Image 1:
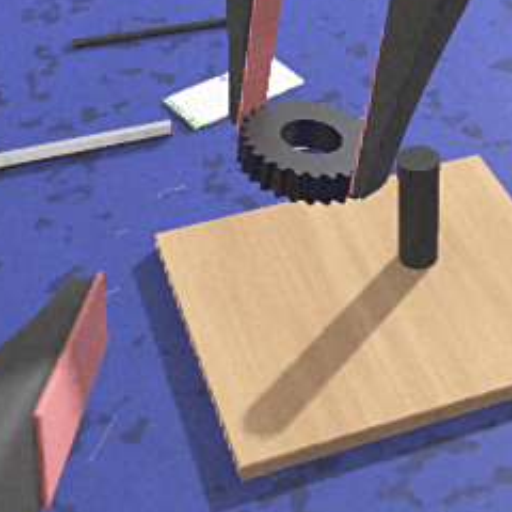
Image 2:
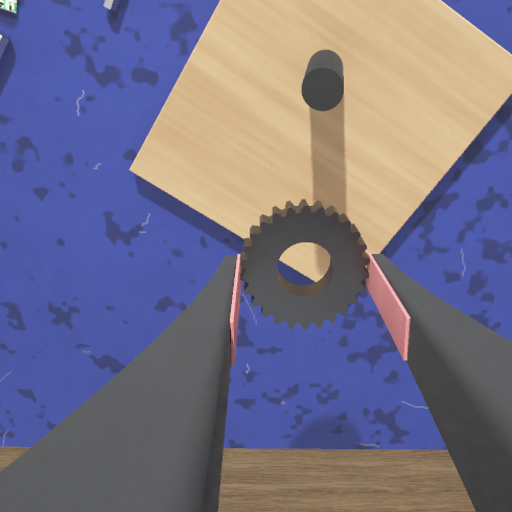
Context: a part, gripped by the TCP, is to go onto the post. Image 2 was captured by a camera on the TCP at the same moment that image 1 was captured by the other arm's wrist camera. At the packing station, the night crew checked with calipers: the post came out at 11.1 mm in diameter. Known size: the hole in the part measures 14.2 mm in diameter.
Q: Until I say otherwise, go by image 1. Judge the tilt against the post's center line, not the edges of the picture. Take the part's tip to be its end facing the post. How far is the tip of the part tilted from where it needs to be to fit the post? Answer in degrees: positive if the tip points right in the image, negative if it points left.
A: -12°
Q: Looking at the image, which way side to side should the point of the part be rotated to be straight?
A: Right
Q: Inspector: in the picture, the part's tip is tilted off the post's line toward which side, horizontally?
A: Left
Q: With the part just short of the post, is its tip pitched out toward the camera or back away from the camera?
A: Out toward the camera
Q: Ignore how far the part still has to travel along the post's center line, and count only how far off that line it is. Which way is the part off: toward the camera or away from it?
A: Toward the camera, 28.8 mm.
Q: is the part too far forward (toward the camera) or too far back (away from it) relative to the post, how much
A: too far forward, 28.8 mm
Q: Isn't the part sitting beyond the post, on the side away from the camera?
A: No
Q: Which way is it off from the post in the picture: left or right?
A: Left
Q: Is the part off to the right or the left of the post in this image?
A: The left
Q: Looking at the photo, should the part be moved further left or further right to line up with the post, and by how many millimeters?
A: Further right, 27.1 mm
